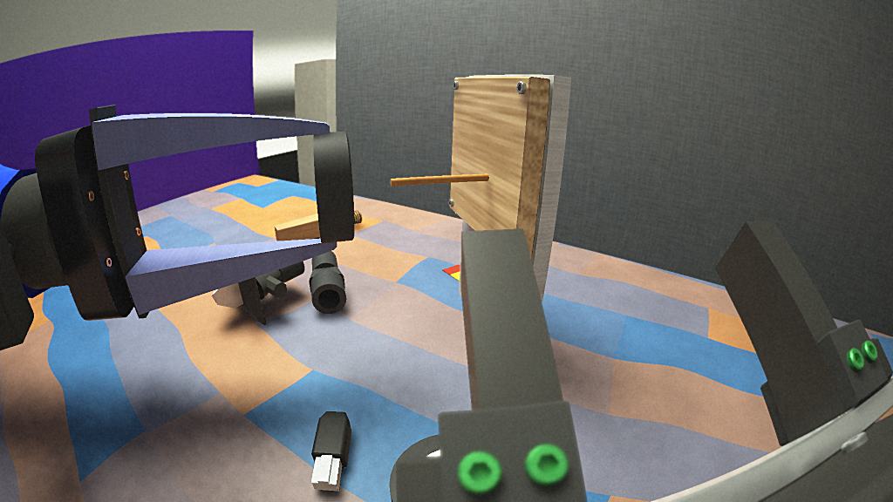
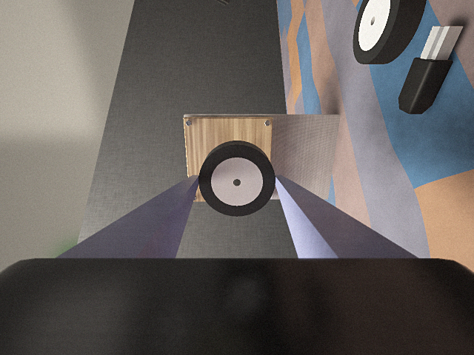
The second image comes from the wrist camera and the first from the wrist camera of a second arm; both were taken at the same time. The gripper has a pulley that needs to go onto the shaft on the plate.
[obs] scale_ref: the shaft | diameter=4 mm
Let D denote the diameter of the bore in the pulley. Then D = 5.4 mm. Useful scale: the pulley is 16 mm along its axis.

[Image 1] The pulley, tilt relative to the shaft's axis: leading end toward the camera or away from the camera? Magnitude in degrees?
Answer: 0°
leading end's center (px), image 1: (348, 185)
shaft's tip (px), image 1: (391, 182)
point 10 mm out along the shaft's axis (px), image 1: (371, 183)
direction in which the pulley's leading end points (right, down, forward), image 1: [0.94, -0.11, 0.32]
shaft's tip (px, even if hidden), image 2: (236, 166)
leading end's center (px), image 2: (236, 175)
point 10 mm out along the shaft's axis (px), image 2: (236, 170)
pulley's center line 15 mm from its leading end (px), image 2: (236, 181)
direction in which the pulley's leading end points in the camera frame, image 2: [0.00, -0.34, 0.94]
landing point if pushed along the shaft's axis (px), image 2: (236, 166)
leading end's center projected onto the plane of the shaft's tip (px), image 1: (391, 182)
